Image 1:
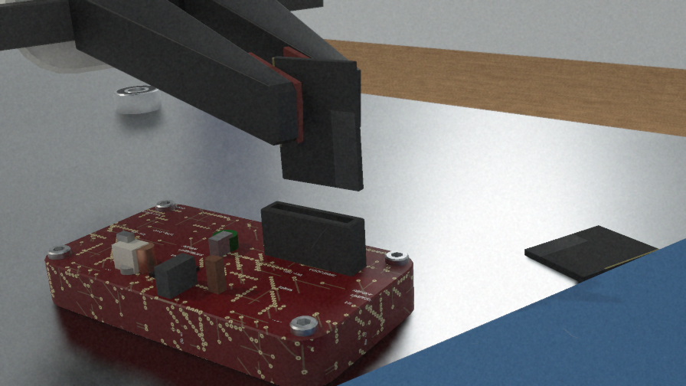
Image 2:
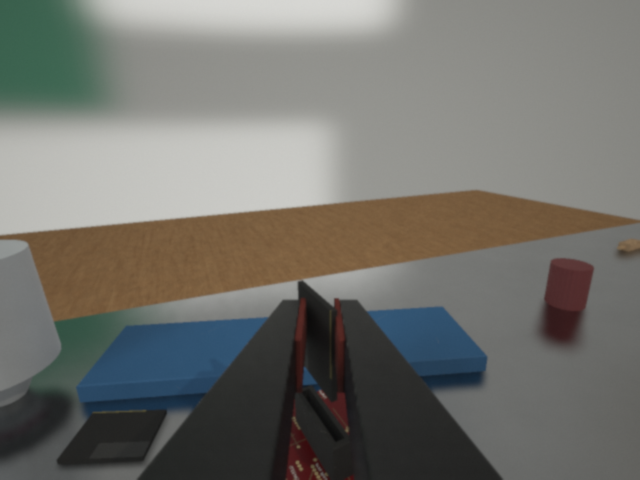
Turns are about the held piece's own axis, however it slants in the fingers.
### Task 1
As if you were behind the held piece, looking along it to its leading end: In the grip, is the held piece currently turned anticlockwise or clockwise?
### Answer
Anticlockwise

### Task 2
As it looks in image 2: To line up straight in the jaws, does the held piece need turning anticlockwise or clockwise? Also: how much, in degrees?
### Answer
Clockwise, 27°
